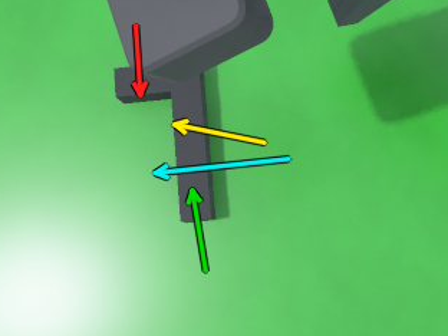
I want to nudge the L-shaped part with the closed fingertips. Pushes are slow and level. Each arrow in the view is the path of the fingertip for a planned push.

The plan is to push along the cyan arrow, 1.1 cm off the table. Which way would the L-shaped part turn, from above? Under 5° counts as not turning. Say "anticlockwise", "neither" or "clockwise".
clockwise
